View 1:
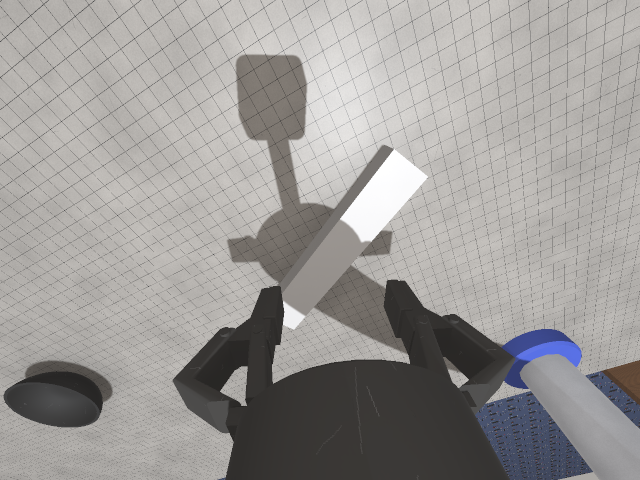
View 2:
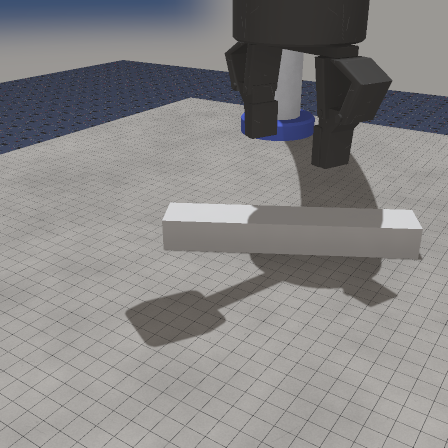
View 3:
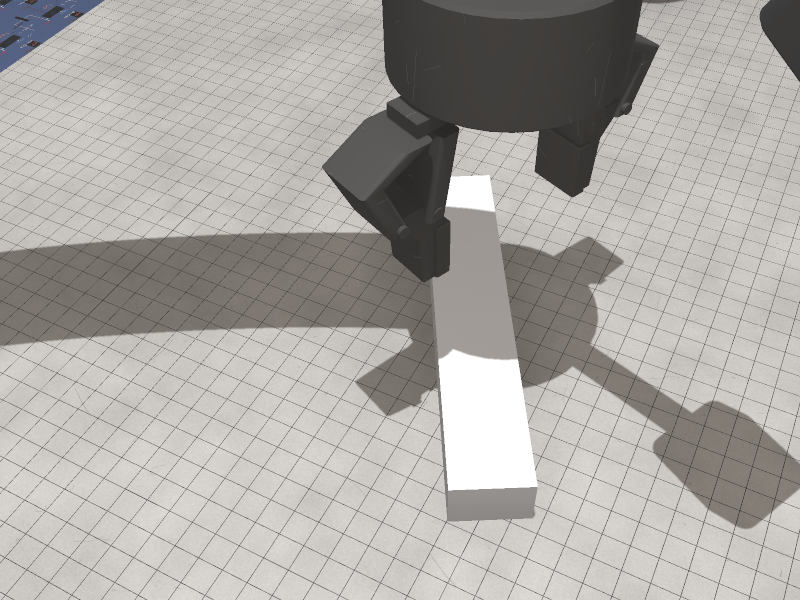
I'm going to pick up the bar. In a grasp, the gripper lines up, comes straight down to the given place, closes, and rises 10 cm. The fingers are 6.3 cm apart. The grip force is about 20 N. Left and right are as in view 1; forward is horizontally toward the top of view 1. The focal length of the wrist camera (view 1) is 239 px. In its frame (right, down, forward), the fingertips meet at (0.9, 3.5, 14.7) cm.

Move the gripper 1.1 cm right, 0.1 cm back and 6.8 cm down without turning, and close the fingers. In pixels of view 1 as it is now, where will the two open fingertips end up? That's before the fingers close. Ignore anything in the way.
(302, 245) and (374, 241)

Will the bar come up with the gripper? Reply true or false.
true

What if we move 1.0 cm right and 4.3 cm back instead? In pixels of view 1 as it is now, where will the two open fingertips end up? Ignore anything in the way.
(301, 345) and (391, 340)

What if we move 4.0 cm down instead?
(287, 263) and (370, 259)
